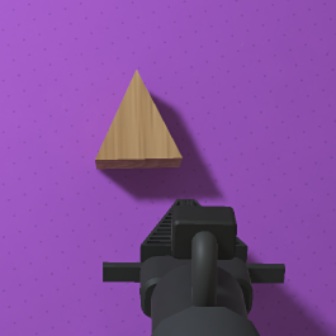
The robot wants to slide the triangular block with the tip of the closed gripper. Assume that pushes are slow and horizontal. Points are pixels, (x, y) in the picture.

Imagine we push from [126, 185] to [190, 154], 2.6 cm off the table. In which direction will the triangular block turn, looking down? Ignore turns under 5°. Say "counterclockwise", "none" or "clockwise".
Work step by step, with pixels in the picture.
In the picture, it goes mostly right.
The center of mass is at [137, 134].
The push's line passes below the center of mass.
Pushing right, below the center of mass, turns it counterclockwise.
Answer: counterclockwise
